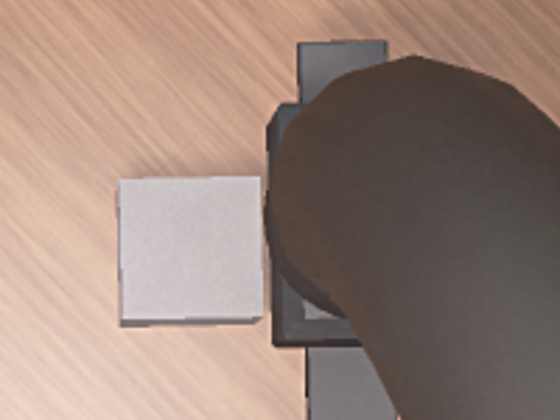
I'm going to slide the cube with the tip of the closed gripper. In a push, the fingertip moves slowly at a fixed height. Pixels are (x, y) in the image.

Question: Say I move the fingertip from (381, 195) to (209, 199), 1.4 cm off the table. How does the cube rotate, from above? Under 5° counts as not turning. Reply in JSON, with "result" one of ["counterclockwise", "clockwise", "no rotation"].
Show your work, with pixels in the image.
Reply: In the image, it goes mostly left.
The center of mass is at (188, 253).
The push's line passes above the center of mass.
Pushing left, above the center of mass, turns it counterclockwise.
Answer: {"result": "counterclockwise"}
